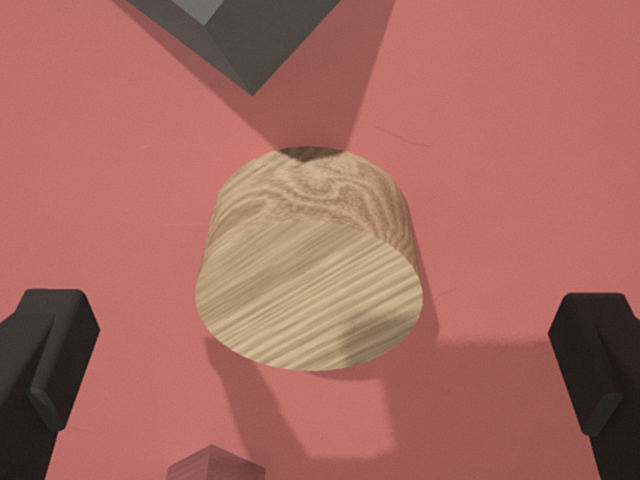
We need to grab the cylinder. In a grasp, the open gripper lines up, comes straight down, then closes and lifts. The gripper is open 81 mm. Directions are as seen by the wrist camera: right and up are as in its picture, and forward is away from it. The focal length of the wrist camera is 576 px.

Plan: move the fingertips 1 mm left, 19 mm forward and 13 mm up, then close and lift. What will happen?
It's held firmly, and lifts cleanly.

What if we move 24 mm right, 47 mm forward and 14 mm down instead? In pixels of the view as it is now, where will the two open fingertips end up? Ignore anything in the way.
(258, 344) and (572, 346)
